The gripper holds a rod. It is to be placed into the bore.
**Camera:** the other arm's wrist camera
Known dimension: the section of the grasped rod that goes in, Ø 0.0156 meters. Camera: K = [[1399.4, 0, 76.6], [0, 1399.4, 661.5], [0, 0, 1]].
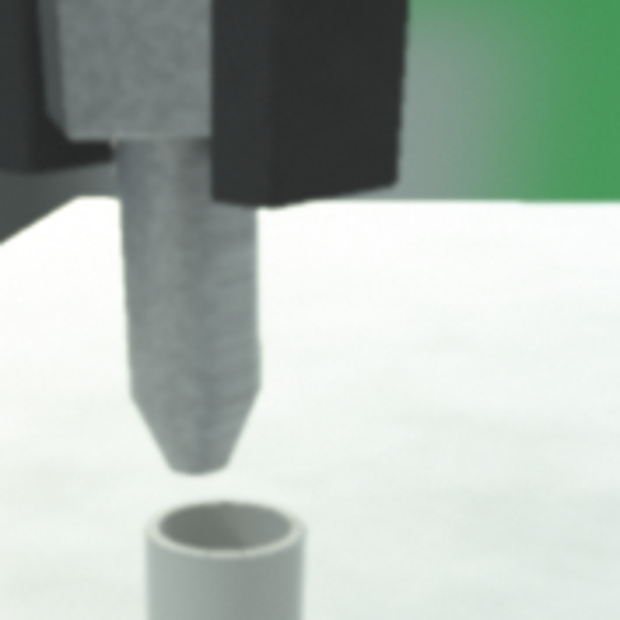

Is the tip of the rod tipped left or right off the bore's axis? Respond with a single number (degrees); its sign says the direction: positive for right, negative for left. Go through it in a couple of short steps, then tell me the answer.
Tip at (198, 464)
30 mm back along its center line: (188, 207)
If it were straight, that would be at (198, 204)
The difference has a component of 10.3 px left
At about 9.13 px/mm, that's 10.3 / 9.13 = 1.1 mm
Its tail end leans asin(1.1 / 30) = 2° that way, so its tip points right
Answer: +2
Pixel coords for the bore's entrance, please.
(224, 525)
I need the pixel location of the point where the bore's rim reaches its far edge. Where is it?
(224, 501)
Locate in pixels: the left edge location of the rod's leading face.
(167, 465)
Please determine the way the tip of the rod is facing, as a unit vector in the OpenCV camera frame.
[0.08, 0.87, 0.49]
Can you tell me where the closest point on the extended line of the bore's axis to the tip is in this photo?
(225, 455)
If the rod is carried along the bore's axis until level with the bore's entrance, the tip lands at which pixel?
(197, 535)
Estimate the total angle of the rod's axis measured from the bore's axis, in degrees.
3°
